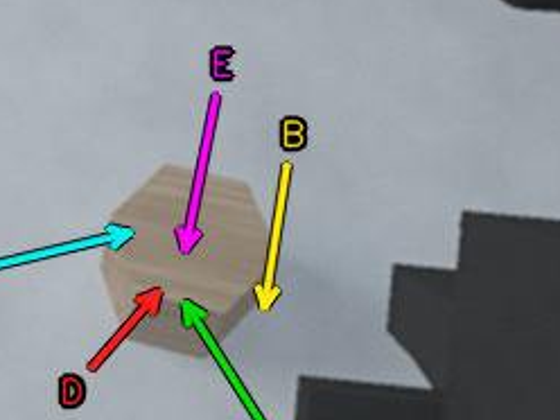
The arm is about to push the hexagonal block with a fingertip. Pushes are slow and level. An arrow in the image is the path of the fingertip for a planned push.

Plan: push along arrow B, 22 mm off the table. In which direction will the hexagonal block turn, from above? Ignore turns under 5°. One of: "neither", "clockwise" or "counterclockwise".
clockwise
